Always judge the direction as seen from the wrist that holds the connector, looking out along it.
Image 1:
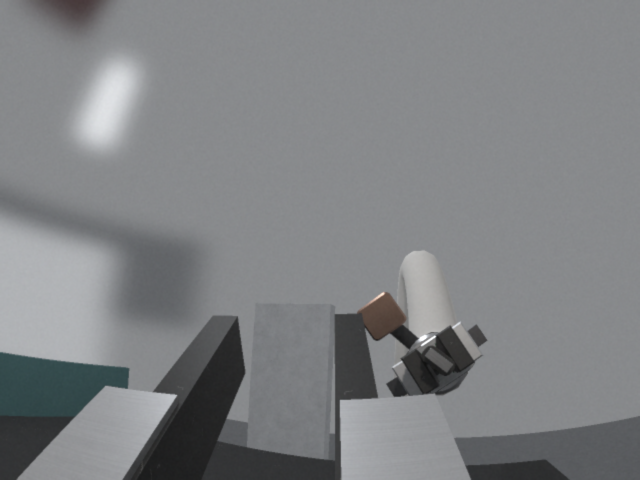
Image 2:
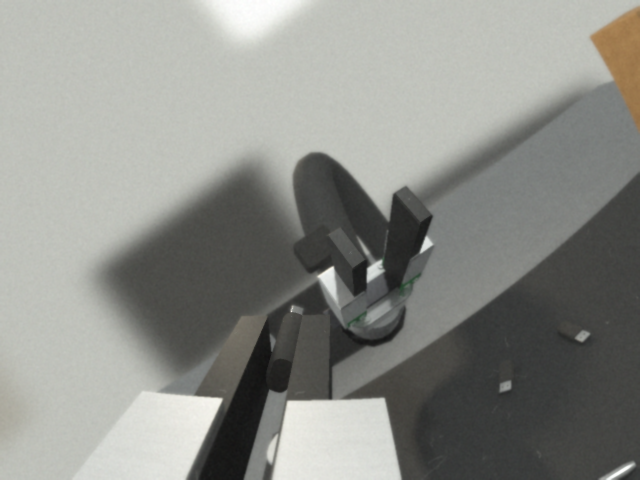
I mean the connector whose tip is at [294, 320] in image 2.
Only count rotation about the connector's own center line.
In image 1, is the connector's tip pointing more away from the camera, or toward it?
toward

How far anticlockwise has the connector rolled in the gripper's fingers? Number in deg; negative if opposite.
-19.4
